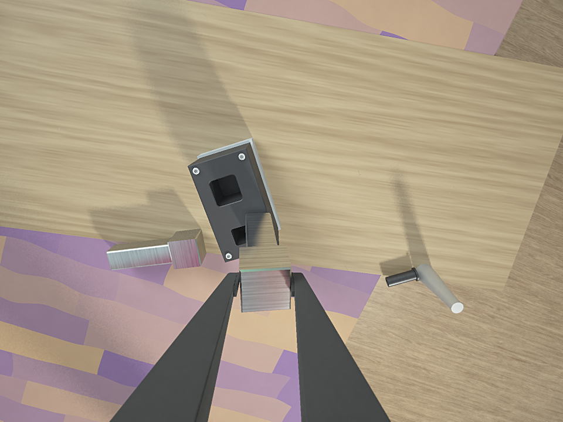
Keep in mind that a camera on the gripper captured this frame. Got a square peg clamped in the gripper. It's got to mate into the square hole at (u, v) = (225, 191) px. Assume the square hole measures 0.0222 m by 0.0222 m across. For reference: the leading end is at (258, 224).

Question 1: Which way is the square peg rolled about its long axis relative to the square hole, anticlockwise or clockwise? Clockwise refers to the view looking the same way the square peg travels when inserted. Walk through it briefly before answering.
Across its leading end, its midline runs from (246, 225) to (270, 224)
Matched to the square hole, that would run from (246, 228) to (269, 221)
So it's rolled about 17° clockwise
=> Clockwise
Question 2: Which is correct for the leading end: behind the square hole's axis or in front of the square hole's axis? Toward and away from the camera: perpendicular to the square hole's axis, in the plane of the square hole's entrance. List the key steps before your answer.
Leading end at (258, 224), square hole at (225, 191)
Gap along the axis ≈ 3.1 mm
Pushed straight in, it lands at (258, 223)
Its miss has a component of 21.8 px away from the viewer
Scale that way ≈ 1.16 px/mm
Offset = 21.8 / 1.16 = 18.8 mm
=> Behind
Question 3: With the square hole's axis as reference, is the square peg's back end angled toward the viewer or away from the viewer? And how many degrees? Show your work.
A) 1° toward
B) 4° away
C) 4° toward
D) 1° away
Leading end at (258, 224)
50 mm back along its center line: (261, 254)
If it were straight, that would be at (255, 248)
The difference has a component of 4.7 px away from the viewer
At about 1.34 px/mm, that's 4.7 / 1.34 = 3.5 mm
Its back end leans asin(3.5 / 50) = 4° that way, so its leading end points toward the viewer
=> B
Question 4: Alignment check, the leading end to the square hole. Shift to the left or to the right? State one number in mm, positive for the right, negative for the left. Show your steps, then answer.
Leading end at (258, 224), square hole at (225, 191)
Gap along the axis ≈ 3.1 mm
Pushed straight in, it lands at (258, 223)
Its miss has a component of 40.4 px to the right
Scale that way ≈ 1.22 px/mm
Offset = 40.4 / 1.22 = 33.1 mm
=> -33.1
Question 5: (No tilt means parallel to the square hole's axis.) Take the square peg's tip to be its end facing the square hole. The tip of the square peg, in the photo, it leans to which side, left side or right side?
left
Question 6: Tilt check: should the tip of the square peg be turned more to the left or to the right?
right
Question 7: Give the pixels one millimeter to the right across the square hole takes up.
1.2
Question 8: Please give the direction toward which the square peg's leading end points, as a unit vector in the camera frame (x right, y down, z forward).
[-0.11, -0.38, 0.92]
